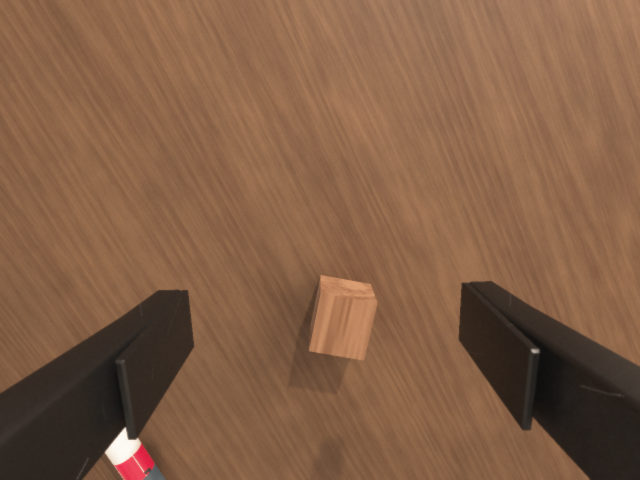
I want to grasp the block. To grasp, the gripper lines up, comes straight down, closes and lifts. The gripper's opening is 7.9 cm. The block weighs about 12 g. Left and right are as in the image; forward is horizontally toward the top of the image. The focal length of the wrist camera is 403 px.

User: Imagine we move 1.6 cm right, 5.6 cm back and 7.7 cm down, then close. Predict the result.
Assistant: It slips out as the fingers close.

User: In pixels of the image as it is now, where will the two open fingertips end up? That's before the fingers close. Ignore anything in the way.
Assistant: (276, 357) and (430, 353)

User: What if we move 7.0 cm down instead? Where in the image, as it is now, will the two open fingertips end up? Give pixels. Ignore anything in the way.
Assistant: (238, 254) and (408, 250)

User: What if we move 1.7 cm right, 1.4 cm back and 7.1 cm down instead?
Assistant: (276, 282) and (442, 277)

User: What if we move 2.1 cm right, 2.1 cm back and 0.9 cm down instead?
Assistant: (269, 365) and (510, 359)

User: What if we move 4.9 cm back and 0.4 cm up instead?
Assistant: (198, 469) and (451, 463)
